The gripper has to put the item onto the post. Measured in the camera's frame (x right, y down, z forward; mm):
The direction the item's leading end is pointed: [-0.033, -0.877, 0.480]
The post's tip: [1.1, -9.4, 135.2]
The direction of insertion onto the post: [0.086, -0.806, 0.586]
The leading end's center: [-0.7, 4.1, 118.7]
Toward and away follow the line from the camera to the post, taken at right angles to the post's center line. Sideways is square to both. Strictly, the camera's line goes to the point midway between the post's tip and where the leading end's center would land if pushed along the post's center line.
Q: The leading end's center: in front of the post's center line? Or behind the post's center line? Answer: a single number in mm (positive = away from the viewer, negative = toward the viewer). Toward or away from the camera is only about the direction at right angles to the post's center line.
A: -5.4
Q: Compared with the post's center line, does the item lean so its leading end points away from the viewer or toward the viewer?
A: Toward
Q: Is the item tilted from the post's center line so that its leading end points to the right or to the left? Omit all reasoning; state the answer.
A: Left
